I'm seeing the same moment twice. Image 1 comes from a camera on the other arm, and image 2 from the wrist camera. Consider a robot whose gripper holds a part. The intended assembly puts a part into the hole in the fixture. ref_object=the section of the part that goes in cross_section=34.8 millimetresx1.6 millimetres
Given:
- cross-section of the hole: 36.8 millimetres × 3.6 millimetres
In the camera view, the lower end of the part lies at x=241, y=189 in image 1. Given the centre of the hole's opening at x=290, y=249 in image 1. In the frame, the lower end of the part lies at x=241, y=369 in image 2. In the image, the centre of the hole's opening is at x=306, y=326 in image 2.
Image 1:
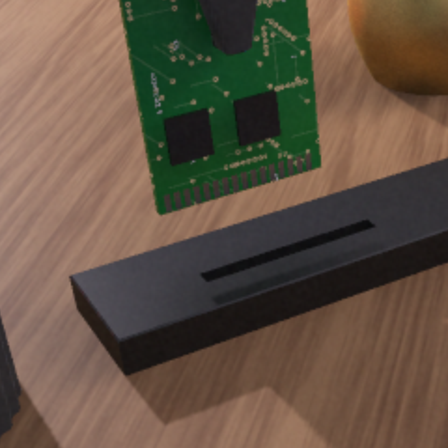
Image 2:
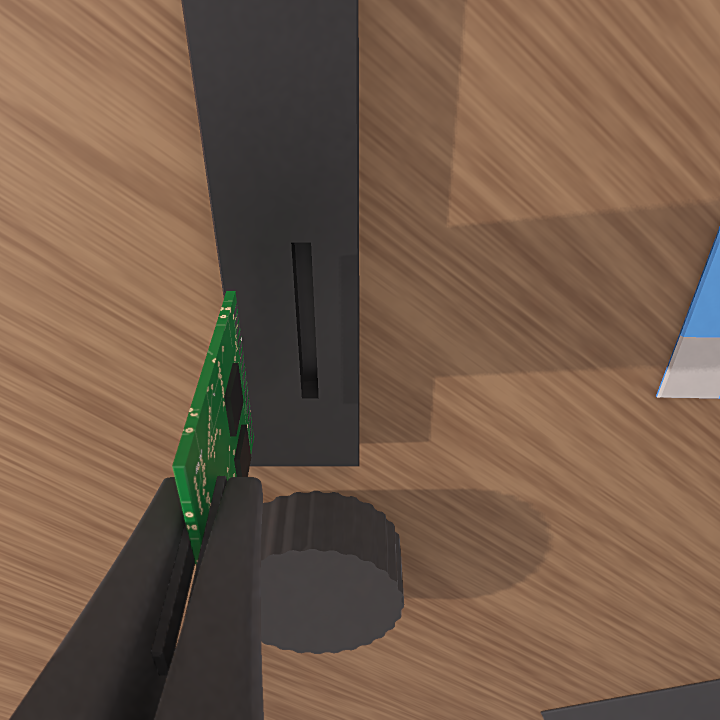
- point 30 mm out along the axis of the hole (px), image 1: x=274, y=107
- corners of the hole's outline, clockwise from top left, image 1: x=199, y=273, x=367, y=219, x=376, y=226, x=207, y=282
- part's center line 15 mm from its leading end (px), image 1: x=232, y=119
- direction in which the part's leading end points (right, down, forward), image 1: [0.02, 0.81, 0.59]
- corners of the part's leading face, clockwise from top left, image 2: x=226, y=290, x=235, y=290, x=254, y=436, x=246, y=436
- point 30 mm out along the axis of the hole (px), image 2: x=294, y=428
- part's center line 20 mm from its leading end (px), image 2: x=224, y=441
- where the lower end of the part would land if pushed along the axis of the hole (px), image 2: x=247, y=342
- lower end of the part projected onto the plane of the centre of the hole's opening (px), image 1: x=246, y=229

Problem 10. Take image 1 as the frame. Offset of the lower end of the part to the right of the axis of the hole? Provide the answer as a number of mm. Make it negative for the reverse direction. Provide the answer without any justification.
-8

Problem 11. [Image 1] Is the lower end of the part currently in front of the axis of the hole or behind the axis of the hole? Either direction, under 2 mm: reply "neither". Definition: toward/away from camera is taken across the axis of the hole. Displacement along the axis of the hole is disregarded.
behind

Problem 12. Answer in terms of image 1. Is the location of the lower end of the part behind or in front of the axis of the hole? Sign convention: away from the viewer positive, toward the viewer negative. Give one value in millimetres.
+10

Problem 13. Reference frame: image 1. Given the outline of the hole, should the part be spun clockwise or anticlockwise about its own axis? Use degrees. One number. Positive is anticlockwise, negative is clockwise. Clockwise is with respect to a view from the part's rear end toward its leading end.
0

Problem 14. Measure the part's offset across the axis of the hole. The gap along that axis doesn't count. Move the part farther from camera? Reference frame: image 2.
No

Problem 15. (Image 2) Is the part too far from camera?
Yes
